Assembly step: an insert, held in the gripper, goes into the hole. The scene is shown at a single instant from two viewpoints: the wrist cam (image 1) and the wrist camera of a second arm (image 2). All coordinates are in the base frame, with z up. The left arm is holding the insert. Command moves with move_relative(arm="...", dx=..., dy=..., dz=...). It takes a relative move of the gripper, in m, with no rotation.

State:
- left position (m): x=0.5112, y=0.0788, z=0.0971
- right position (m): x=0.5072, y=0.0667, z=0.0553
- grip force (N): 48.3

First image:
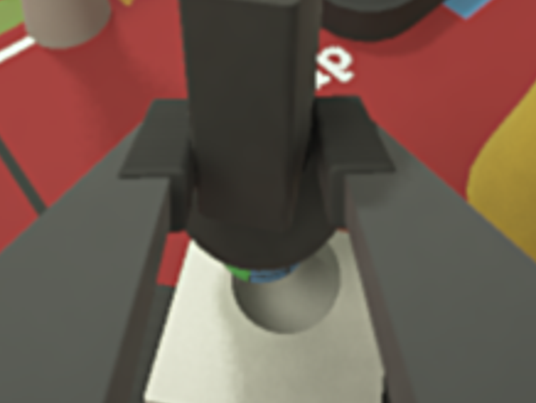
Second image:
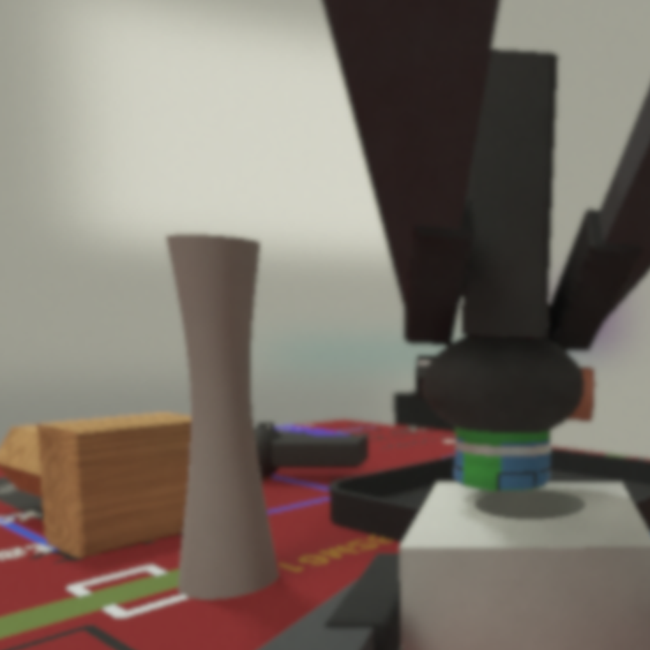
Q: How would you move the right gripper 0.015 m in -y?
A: move_relative(arm="right", dx=0.0000, dy=-0.0150, dz=0.0000)
